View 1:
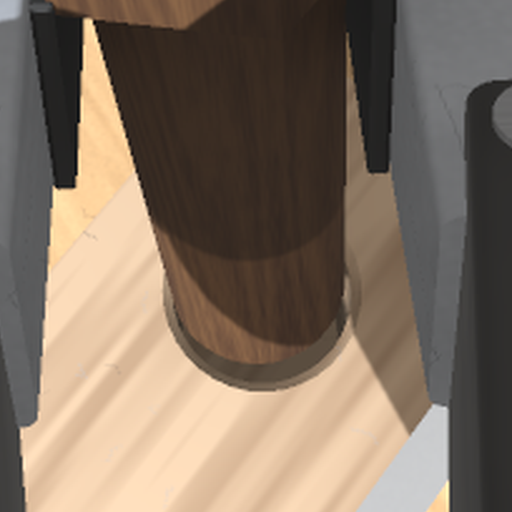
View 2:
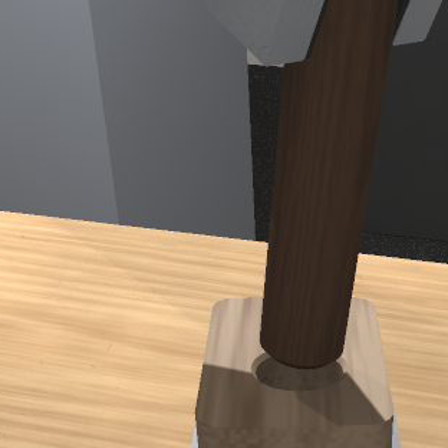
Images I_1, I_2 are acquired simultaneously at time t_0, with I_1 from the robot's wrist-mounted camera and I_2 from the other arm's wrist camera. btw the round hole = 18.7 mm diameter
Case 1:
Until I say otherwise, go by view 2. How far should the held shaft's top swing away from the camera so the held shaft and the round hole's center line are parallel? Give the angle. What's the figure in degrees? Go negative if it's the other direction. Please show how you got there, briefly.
If it were straight, the held shaft would be seen about 63° from end-on
It's seen about 60° from end-on
Its top leans 63 - 60 = 3° toward the camera, so its leading end points away from the camera
=> 3
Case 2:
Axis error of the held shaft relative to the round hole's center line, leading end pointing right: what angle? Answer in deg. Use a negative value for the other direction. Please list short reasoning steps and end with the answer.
Leading end at (300, 352)
50 mm back along its center line: (331, 103)
If it were straight, that would be at (296, 96)
The difference has a component of 34.1 px right
At about 5.66 px/mm, that's 34.1 / 5.66 = 6.0 mm
Its top leans asin(6.0 / 50) = 7° that way, so its leading end points left
=> -7
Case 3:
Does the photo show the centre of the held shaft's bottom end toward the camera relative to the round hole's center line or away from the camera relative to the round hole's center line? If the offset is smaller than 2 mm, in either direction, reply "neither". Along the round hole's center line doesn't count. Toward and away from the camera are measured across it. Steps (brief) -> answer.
Leading end at (300, 352), round hole at (299, 367)
Gap along the axis ≈ 3.5 mm
Pushed straight in, it lands at (300, 366)
Its miss has a component of 0.6 px away from the camera
Scale that way ≈ 2.19 px/mm
Offset = 0.6 / 2.19 = 0.3 mm
=> neither
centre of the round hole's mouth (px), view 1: (262, 288)
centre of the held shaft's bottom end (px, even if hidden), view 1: (258, 282)
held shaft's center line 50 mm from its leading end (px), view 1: (228, 66)
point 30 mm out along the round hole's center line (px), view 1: (265, 221)
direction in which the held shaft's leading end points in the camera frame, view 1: [0.06, 0.52, 0.85]
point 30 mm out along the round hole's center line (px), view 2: (297, 227)
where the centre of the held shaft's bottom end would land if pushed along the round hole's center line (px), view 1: (258, 289)
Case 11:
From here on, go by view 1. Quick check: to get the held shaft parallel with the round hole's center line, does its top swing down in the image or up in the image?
down
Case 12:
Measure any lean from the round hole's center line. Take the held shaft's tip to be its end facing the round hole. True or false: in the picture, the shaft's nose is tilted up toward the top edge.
False
